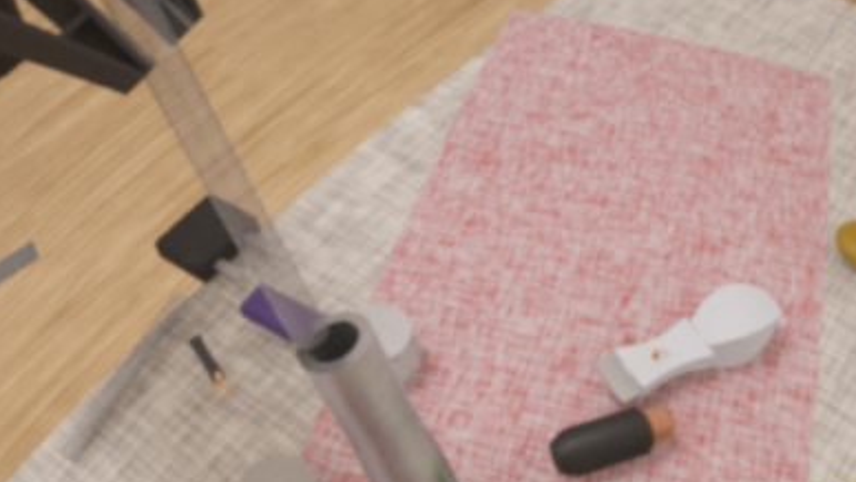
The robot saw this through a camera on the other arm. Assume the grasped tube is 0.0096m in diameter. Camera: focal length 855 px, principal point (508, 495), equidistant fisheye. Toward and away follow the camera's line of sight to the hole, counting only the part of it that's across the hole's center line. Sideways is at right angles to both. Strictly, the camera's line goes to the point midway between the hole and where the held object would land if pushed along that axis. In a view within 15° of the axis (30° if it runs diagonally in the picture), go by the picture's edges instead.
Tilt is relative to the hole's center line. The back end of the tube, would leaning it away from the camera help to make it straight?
No
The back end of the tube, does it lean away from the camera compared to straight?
Yes
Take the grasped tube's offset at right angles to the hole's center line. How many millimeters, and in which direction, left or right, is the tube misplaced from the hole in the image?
3.9 mm, left
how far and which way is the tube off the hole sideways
3.9 mm left
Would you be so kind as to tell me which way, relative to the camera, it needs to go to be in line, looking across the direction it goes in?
Toward the camera
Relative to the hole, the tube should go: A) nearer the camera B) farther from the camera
A
